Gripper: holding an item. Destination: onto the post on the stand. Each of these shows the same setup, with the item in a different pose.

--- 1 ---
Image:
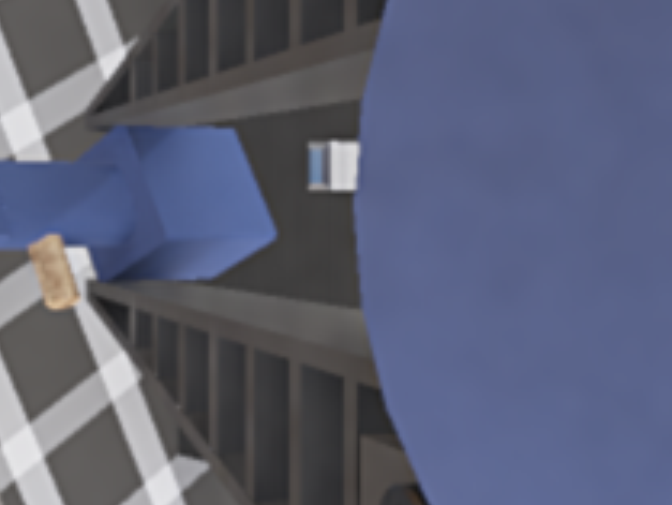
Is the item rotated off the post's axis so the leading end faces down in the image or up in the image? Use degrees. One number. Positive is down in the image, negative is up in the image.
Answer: 0.3
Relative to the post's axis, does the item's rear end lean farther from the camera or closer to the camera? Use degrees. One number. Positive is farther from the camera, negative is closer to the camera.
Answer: 0.1
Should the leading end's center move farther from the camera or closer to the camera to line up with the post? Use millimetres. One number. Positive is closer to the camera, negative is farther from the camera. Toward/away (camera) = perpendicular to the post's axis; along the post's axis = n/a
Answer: 0.3
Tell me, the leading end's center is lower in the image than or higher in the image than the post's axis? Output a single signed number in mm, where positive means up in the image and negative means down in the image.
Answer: -6.1
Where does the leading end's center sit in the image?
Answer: (221, 204)
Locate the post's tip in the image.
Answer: (315, 166)
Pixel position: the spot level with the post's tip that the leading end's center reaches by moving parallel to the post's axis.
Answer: (313, 203)
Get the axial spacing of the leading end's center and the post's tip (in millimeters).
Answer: 21.9 mm

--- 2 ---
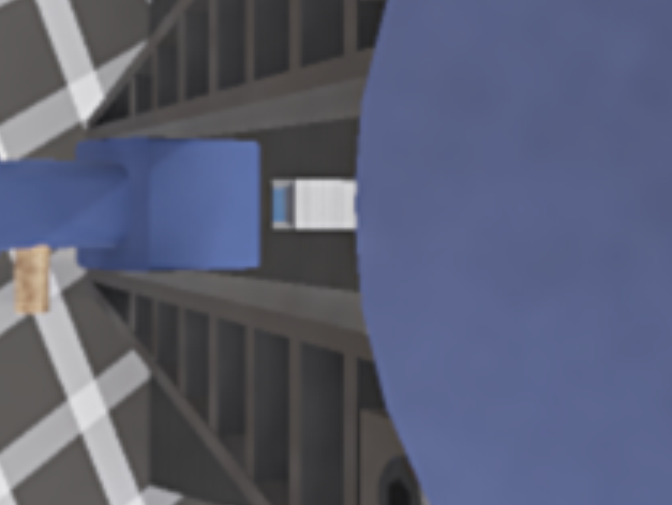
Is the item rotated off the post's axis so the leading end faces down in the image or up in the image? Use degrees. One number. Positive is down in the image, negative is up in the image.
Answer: 0.1
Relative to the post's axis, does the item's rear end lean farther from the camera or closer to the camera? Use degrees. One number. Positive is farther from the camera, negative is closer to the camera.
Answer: 0.3
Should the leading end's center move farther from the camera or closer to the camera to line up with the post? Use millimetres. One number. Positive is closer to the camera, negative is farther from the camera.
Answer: -0.1
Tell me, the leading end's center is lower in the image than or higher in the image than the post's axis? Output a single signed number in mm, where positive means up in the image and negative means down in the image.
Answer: 0.0
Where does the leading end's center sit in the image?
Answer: (221, 204)
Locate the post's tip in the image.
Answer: (279, 204)
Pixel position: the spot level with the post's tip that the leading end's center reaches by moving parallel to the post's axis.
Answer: (279, 204)
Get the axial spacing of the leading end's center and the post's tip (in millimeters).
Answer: 13.6 mm

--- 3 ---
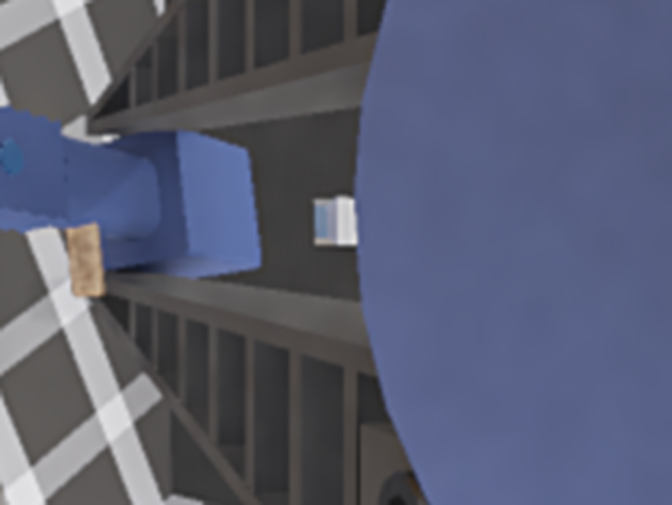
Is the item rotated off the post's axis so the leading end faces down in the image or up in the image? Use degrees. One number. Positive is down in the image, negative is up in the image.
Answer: 6.4
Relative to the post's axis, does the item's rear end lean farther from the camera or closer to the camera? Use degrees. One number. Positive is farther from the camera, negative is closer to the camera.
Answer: -12.5
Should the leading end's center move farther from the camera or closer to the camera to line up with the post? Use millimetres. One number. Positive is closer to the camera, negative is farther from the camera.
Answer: 1.5
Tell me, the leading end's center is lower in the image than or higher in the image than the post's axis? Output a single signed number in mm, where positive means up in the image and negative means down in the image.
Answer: 1.2
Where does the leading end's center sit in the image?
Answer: (209, 215)
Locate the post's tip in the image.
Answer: (321, 221)
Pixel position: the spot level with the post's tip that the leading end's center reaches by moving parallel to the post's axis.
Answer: (313, 215)
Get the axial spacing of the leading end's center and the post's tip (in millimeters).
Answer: 26.9 mm

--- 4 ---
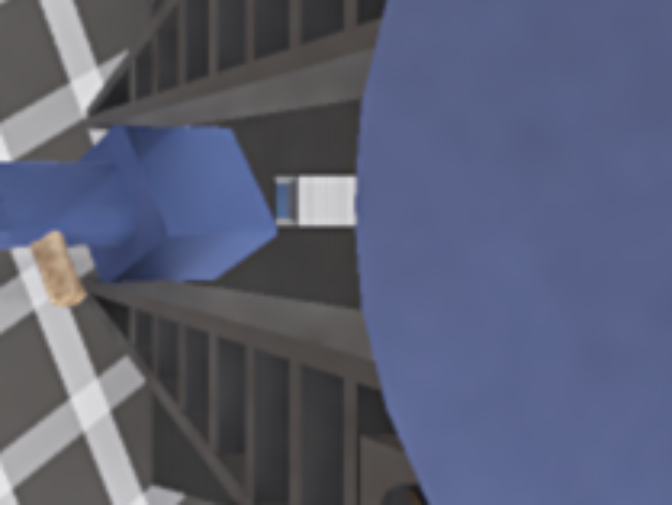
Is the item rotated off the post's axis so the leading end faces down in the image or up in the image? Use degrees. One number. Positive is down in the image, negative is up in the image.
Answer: 0.0
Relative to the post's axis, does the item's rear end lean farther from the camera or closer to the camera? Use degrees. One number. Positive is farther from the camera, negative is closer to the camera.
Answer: 0.0
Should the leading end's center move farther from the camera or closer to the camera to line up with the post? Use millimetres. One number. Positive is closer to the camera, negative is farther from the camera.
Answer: 1.2
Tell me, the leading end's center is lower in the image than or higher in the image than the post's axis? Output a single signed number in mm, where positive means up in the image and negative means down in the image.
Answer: -0.5
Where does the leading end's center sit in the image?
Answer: (221, 204)
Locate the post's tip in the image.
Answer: (282, 200)
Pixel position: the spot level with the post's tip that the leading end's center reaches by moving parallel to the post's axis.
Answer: (275, 204)
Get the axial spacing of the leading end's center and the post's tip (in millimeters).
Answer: 12.6 mm

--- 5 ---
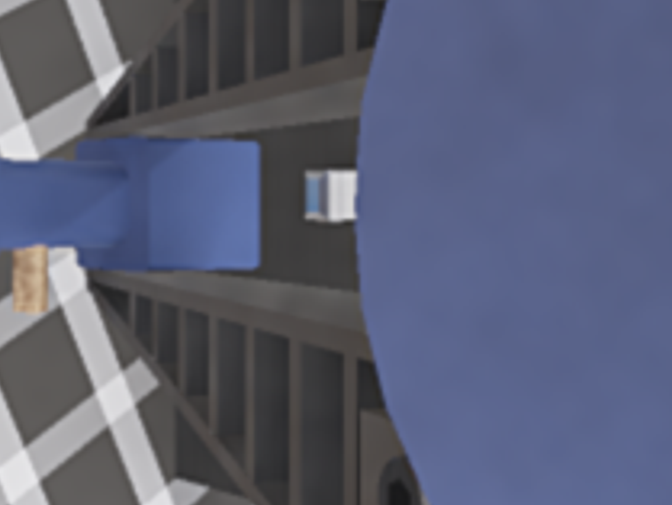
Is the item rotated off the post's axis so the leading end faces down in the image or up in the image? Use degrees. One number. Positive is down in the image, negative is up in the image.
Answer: 0.2
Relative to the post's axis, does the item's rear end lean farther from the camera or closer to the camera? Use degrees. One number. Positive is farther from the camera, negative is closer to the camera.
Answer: 0.2
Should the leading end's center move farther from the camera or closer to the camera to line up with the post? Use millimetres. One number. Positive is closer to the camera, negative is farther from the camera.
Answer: 1.6
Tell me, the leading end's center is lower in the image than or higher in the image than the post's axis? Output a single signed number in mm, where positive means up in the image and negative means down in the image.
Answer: -1.5
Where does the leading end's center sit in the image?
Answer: (221, 204)
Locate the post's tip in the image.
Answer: (312, 195)
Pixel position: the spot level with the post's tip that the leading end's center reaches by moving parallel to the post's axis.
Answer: (304, 204)
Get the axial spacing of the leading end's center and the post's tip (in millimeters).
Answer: 19.3 mm

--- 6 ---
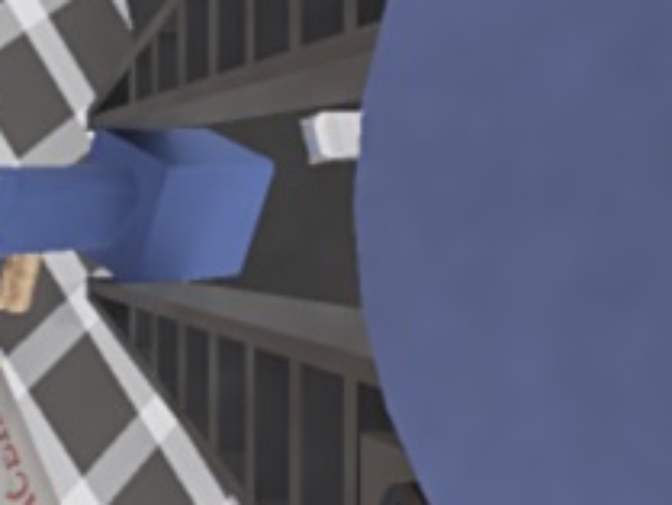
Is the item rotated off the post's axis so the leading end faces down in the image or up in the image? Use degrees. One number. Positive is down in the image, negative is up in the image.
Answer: 2.1
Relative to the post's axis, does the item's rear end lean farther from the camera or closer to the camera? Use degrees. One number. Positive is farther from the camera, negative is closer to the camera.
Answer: 0.5
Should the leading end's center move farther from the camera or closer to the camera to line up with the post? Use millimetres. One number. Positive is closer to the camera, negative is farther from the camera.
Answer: -2.3
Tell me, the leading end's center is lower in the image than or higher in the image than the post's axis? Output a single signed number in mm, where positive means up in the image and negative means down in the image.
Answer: -8.6
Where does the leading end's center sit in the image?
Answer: (220, 200)
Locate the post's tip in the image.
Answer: (312, 139)
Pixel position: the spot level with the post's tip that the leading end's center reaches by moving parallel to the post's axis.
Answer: (327, 189)
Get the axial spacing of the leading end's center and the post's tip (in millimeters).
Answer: 27.3 mm
